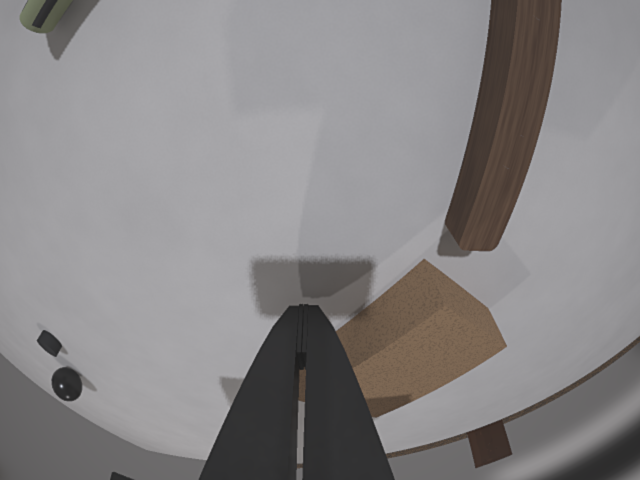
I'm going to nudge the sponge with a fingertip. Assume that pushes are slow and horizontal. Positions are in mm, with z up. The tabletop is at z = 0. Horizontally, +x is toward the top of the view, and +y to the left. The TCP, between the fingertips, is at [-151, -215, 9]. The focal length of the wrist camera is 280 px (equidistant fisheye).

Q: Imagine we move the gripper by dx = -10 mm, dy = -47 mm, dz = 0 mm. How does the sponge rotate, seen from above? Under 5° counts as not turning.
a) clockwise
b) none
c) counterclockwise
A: a
